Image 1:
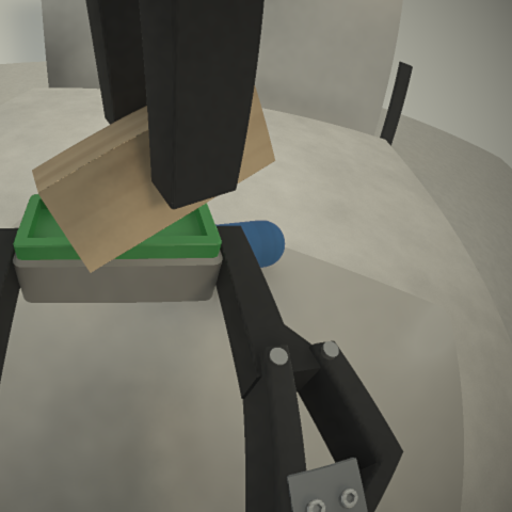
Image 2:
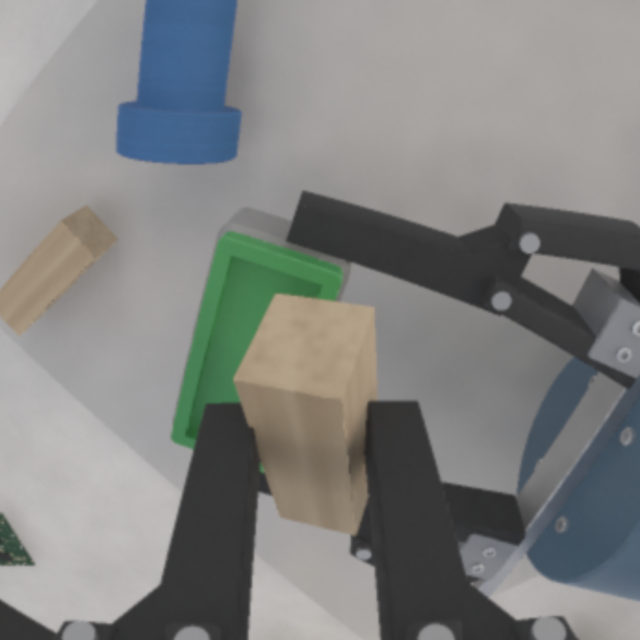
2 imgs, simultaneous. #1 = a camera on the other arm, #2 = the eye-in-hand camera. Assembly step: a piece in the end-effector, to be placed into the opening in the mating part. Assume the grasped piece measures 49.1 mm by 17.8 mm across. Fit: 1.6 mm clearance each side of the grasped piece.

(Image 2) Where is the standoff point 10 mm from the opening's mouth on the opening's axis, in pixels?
(237, 388)

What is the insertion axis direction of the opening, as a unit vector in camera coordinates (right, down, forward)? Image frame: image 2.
[0.14, -0.57, 0.81]

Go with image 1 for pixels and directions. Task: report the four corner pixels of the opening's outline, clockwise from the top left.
(39, 198), (194, 197), (207, 235), (26, 237)

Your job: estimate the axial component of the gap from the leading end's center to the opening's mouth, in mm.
18 mm

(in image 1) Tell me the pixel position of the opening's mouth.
(117, 215)

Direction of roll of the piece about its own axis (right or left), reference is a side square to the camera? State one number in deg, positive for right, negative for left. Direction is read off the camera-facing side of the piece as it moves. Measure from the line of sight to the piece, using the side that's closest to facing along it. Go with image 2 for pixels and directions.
-16

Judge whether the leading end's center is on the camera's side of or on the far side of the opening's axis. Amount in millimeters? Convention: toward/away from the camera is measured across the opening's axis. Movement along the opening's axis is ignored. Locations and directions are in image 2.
Camera's side, 12 mm

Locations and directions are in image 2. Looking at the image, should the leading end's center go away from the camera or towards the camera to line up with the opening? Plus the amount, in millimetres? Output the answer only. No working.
Away, 12 mm

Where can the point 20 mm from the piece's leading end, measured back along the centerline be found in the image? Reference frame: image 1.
(138, 122)

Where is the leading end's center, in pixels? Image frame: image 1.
(172, 199)

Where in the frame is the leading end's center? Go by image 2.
(335, 387)

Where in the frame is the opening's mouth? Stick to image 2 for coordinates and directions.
(246, 367)

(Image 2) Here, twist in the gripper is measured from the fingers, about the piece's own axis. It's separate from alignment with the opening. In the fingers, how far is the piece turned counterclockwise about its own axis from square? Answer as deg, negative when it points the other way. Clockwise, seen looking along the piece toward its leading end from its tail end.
+6

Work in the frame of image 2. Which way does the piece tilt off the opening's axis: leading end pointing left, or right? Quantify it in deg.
Right, 6°

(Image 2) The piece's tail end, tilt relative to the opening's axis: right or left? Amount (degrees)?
Left, 6°

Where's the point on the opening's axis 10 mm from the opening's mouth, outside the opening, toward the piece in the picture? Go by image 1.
(116, 187)

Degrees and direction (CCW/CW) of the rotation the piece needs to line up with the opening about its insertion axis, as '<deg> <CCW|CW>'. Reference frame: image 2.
20 CW

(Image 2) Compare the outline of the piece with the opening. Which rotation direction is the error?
Counterclockwise

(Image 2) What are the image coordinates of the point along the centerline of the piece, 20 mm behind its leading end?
(305, 469)

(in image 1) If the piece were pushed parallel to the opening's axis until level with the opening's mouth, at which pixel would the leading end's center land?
(166, 256)

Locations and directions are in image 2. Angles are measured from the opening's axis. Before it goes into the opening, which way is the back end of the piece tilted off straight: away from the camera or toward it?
The back end is tilted 24° away from the camera.

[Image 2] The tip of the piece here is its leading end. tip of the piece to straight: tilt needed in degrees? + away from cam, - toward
+24°

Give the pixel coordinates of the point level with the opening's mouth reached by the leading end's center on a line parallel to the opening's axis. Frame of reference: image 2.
(341, 348)
